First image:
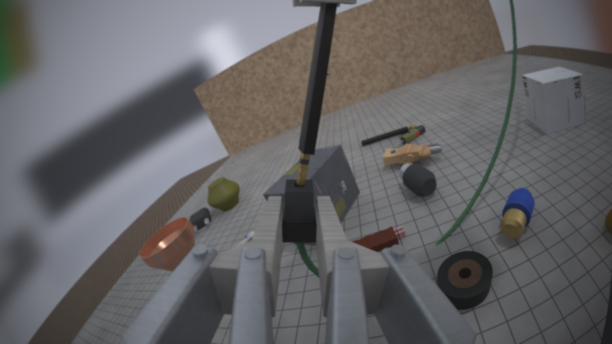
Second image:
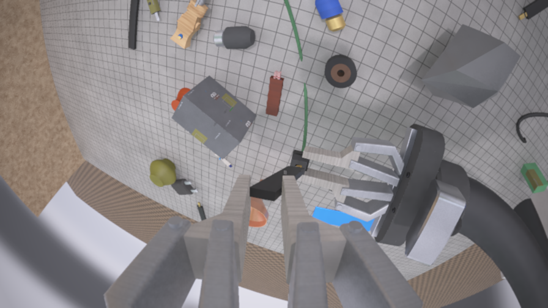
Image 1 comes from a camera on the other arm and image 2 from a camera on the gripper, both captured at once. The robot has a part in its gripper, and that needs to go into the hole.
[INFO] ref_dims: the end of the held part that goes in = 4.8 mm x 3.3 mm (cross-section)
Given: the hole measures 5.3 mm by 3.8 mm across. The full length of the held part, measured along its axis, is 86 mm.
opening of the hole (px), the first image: [299, 184]
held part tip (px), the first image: [300, 184]
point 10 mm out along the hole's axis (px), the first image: [299, 161]
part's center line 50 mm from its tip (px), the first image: [319, 63]
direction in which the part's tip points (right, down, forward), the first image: [-0.15, 0.96, 0.22]
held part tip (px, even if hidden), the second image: [299, 167]
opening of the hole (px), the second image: [297, 167]
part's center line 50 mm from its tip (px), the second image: [283, 178]
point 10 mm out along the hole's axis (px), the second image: [296, 171]
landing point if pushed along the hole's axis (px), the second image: [299, 166]
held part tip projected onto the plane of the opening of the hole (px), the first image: [300, 185]
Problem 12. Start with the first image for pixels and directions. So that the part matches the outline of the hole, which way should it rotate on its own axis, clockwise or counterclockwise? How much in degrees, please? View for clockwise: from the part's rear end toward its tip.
Can't tell exactly from this view: somewhere between 39.0° clockwise and 1.0° counterclockwise. A closer look or another angle would help.
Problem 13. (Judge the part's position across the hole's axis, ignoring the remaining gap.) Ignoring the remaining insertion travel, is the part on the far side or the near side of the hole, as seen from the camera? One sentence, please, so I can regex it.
It is on the near side.
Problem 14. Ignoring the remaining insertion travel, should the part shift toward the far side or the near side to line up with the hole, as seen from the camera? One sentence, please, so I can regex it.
It should shift toward the far side.
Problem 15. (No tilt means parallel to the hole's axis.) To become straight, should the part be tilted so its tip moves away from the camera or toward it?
It should be tilted so its tip moves away from the camera.
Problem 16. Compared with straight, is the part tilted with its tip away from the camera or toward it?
It's tilted with its tip toward the camera.
